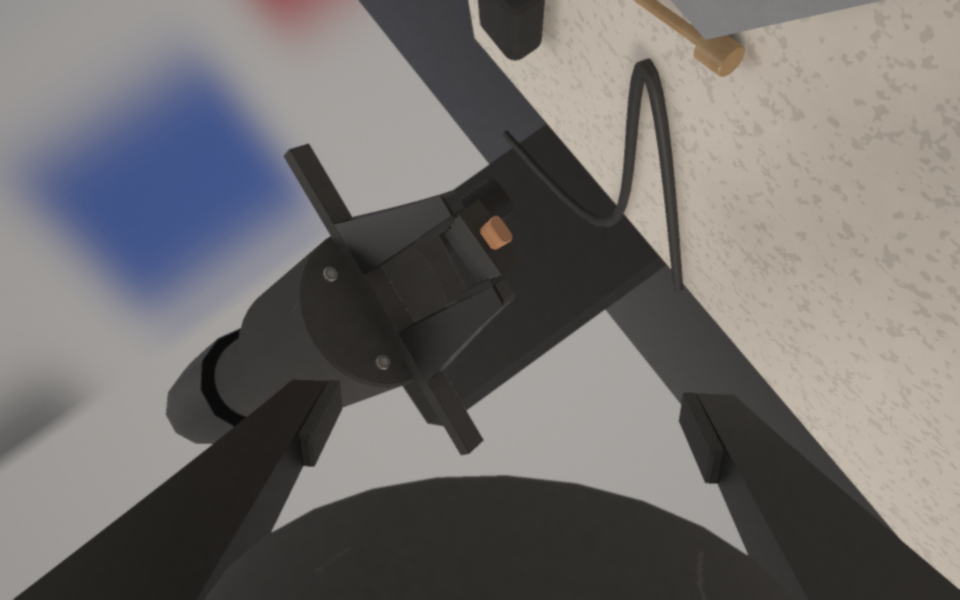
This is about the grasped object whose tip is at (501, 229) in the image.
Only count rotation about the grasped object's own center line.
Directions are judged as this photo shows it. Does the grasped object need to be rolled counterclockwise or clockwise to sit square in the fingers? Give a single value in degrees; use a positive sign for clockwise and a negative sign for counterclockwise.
5
